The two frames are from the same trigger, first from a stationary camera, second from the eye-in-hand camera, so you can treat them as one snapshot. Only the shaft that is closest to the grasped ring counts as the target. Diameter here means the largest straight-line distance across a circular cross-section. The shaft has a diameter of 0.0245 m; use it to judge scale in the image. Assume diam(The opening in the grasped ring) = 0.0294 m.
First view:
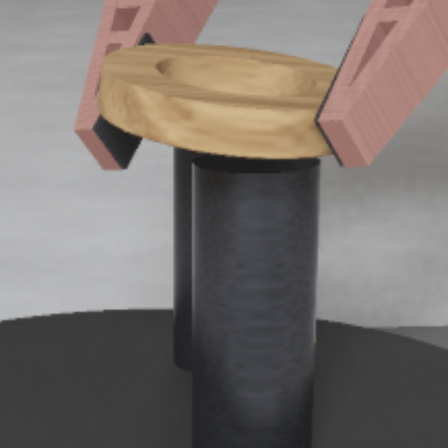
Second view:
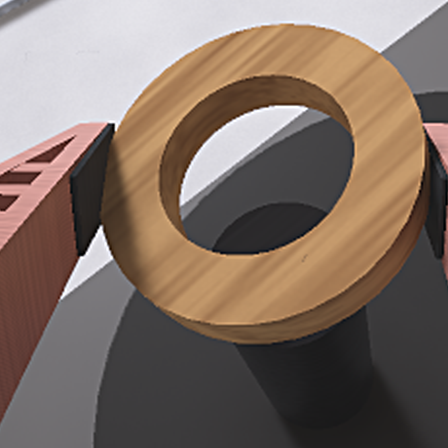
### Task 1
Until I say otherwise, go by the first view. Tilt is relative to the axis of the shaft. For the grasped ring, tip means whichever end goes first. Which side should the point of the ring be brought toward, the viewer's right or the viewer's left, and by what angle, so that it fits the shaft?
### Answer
The viewer's right, 7°
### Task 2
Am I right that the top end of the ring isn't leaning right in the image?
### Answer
No
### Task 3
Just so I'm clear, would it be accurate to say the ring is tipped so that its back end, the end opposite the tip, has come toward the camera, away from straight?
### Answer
Yes
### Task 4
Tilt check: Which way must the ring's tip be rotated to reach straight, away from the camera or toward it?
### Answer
The tip must be rotated 5° toward the camera.
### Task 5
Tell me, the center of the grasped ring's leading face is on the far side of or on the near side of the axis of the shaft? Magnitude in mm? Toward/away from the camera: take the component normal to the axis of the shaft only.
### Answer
Near side, 8.7 mm
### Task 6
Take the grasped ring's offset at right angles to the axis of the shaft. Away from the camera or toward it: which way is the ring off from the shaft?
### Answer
toward
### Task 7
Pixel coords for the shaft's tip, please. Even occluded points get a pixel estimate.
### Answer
[256, 161]
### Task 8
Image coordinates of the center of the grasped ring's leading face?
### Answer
[229, 120]
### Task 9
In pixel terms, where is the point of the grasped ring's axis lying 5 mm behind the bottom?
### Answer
[233, 93]
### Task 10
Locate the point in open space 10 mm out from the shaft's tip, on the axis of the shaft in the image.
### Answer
[257, 108]
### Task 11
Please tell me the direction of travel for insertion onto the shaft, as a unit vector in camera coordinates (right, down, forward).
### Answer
[0.02, 0.93, 0.38]
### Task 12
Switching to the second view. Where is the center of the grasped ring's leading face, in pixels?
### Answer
[270, 187]
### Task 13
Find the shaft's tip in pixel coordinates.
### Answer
[282, 272]
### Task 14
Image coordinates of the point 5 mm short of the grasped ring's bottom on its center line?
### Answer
[260, 171]
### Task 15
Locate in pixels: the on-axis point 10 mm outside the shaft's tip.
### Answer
[273, 245]
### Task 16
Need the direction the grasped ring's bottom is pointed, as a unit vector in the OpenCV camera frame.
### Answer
[0.25, 0.51, 0.83]
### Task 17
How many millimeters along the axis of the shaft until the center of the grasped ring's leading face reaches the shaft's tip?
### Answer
9.1 mm
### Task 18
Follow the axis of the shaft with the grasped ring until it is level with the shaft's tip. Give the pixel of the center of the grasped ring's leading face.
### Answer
[278, 214]
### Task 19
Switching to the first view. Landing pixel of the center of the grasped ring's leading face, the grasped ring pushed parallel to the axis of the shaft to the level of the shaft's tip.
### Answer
[229, 170]
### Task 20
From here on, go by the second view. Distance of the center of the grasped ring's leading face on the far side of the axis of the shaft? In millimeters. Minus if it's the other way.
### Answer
9.8
